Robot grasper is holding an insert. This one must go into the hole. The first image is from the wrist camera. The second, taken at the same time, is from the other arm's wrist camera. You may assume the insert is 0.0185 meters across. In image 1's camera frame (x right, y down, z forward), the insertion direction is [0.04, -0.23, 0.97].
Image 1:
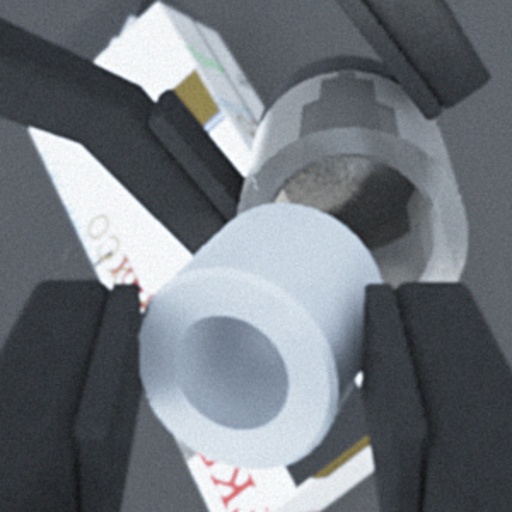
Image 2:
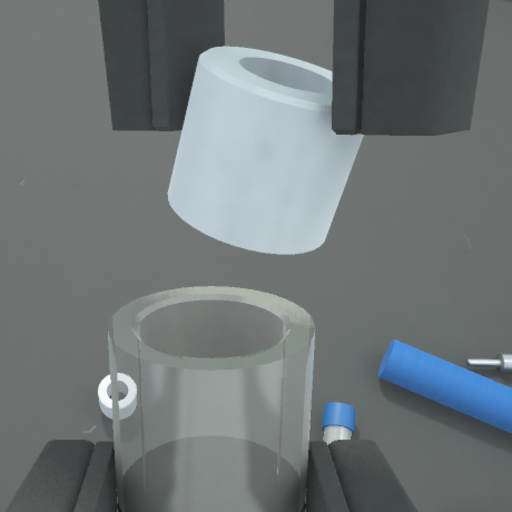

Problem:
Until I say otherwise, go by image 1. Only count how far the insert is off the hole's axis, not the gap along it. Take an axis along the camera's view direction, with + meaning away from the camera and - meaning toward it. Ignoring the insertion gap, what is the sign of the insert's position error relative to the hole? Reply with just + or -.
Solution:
-
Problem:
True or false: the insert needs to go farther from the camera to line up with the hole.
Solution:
True
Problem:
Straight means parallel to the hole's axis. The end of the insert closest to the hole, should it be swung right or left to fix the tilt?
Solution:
It should be swung left.
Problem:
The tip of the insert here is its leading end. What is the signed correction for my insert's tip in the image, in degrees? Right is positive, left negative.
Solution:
-17°
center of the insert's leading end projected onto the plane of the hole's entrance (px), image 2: x=245, y=336
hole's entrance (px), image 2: x=211, y=322
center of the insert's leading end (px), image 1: x=293, y=293
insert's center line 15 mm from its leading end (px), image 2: x=286, y=81
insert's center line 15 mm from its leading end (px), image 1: x=233, y=369
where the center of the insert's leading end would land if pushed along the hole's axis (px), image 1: x=299, y=230
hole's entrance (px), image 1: x=350, y=238
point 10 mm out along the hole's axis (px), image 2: x=211, y=246
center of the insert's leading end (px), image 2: x=247, y=211
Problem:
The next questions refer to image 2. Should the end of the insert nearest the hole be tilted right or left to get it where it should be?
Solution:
right
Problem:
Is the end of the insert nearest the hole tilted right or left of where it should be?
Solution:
left
